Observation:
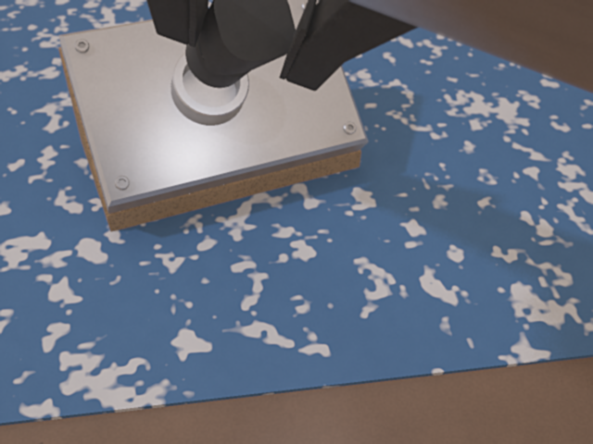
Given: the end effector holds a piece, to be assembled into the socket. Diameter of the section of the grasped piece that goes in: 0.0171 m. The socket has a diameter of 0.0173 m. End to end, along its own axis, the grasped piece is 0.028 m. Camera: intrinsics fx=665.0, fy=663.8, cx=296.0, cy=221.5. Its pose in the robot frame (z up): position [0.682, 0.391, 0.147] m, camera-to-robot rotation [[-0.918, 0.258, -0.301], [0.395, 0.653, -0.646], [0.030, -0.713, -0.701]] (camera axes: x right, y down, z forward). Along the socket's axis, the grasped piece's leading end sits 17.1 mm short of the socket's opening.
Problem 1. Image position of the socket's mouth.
[211, 79]

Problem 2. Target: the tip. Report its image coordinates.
[214, 58]

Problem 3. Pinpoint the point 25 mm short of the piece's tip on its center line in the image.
[250, 25]

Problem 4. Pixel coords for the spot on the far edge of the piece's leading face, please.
[223, 32]

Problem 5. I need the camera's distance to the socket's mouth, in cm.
20.3 cm

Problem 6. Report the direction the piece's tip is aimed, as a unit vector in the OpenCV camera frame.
[-0.45, 0.10, 0.89]

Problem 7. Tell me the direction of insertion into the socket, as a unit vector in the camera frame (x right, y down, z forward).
[-0.25, 0.21, 0.94]

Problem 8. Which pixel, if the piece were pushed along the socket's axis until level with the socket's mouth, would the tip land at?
[206, 83]

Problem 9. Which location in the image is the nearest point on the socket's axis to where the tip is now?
[219, 54]

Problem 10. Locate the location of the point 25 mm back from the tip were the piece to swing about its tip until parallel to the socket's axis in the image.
[229, 11]

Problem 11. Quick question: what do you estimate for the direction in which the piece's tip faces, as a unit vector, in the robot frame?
[0.17, -0.69, -0.70]

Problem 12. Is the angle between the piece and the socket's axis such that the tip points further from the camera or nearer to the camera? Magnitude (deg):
Further, 3 degrees

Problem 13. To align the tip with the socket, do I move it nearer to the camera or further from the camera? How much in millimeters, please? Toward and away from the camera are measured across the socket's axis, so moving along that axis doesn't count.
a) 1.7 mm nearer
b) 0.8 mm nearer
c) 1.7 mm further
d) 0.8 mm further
c

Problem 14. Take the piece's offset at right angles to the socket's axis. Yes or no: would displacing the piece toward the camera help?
No

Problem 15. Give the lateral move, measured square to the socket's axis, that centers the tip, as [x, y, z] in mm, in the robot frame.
[-1.8, -0.8, 0.5]

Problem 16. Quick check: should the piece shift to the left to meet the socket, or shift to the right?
It should shift to the right.

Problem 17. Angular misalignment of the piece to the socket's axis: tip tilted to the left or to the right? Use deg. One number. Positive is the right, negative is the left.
-13
